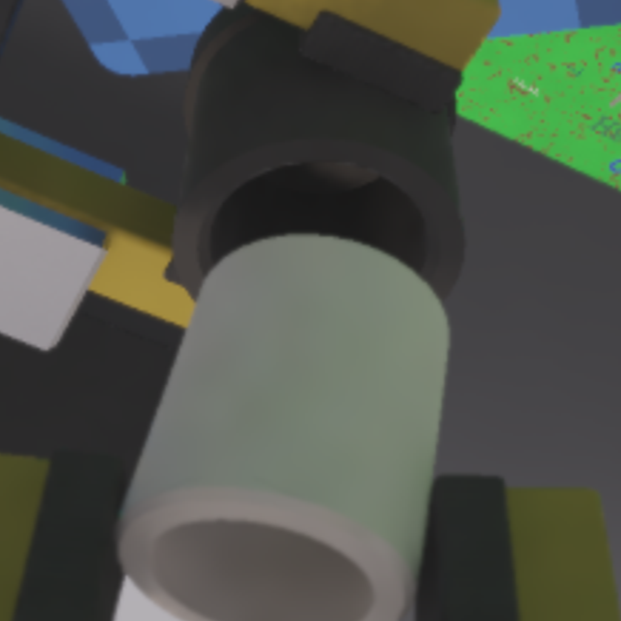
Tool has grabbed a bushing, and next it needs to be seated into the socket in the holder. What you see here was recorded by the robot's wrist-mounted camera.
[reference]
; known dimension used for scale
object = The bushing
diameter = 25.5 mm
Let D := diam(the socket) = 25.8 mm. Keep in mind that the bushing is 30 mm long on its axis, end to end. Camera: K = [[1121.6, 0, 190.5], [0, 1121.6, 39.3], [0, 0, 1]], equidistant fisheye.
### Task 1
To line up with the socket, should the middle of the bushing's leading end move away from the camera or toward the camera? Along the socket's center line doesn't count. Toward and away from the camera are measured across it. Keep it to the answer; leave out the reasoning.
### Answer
away
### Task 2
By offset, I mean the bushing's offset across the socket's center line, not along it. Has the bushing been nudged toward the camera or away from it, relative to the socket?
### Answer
Toward it
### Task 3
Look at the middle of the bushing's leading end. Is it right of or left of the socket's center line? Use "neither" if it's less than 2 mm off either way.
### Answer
neither
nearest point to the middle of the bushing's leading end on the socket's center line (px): [315, 376]
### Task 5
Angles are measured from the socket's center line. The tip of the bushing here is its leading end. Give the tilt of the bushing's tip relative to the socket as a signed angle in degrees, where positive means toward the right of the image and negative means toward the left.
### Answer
+9°
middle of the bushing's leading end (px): [321, 329]
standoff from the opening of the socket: 18.6 mm
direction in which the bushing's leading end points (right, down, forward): [0.25, -0.52, 0.81]
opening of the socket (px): [318, 255]
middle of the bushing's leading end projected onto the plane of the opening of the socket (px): [323, 208]
